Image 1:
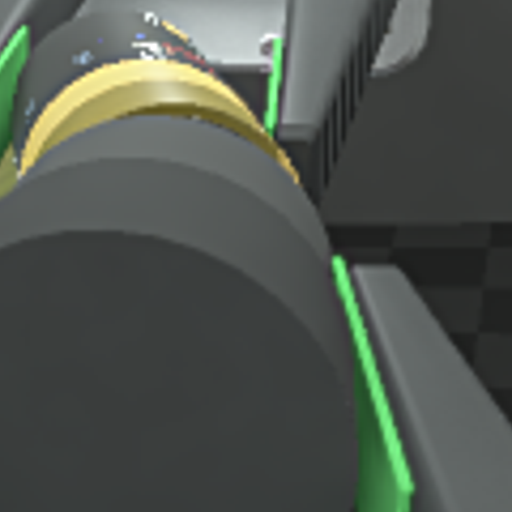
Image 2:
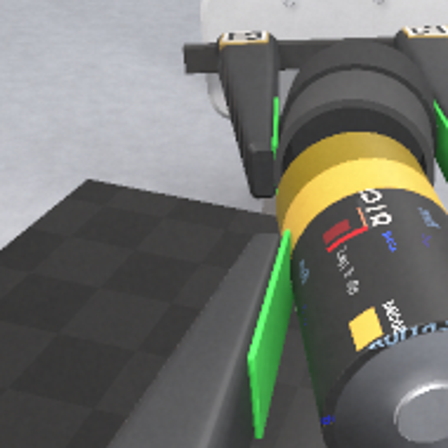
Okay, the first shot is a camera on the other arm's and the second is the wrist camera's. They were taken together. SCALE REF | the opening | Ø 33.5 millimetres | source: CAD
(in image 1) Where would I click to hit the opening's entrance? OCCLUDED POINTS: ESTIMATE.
[159, 282]

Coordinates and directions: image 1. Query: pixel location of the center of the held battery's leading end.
[170, 241]

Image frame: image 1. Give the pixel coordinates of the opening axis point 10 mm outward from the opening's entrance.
[168, 248]

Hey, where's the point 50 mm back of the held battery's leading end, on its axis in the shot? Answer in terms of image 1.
[122, 130]

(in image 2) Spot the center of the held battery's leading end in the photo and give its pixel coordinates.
[351, 199]

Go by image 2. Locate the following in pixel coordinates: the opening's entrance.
[354, 174]

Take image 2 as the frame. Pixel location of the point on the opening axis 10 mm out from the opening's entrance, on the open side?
[352, 195]

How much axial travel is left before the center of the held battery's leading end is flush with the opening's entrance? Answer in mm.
12.0 mm

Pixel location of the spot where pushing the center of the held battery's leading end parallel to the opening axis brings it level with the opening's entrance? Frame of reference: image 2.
[354, 174]

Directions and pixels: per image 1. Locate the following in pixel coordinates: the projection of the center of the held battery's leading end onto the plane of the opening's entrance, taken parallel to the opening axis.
[159, 281]

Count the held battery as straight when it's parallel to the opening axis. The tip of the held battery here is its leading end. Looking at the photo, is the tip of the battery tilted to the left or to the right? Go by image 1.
To the right.

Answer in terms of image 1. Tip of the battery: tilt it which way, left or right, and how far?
13° to the left
